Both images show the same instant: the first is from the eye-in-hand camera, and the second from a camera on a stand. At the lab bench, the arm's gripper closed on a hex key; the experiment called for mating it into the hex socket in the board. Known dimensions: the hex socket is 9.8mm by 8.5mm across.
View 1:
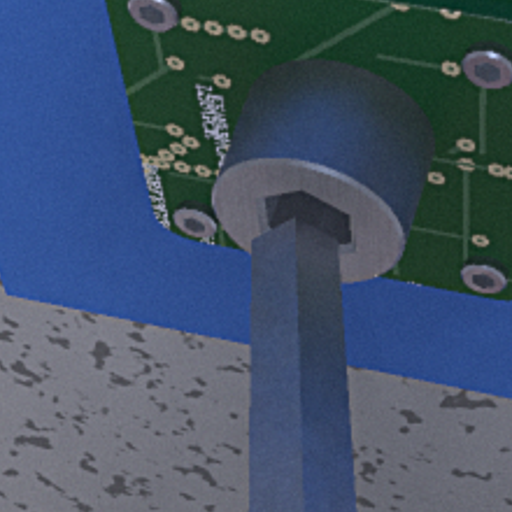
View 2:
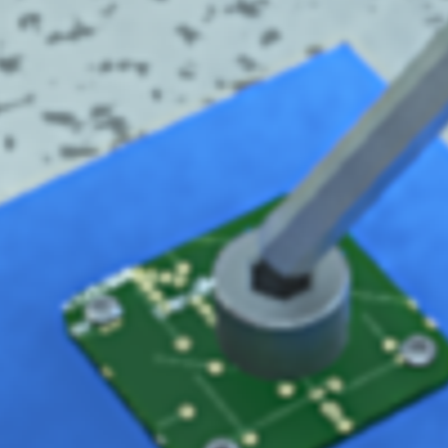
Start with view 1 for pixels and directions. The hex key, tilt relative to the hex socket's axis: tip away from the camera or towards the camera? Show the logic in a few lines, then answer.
If it were straight, the hex key would be seen about 58° from end-on
It's seen about 27° from end-on
Its back end leans 58 - 27 = 31° towards the camera, so its tip points away from the camera
=> away
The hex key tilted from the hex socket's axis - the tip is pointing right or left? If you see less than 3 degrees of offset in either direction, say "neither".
left
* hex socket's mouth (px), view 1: [306, 225]
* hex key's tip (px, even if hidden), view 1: [294, 259]
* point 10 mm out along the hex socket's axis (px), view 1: [277, 310]
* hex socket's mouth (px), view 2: [280, 273]
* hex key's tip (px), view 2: [280, 253]
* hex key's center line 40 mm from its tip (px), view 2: [444, 77]
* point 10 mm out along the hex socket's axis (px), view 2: [279, 225]
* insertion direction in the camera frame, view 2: [-0.01, 0.66, 0.75]
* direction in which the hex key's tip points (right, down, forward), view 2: [-0.56, 0.57, 0.60]
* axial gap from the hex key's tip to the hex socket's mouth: 4.1 mm
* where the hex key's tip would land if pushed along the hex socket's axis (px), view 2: [281, 273]
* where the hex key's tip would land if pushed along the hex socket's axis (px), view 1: [306, 225]
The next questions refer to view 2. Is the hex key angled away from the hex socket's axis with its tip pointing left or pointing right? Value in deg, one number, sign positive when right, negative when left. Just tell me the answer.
-33
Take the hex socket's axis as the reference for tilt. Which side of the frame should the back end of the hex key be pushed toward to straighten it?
Left
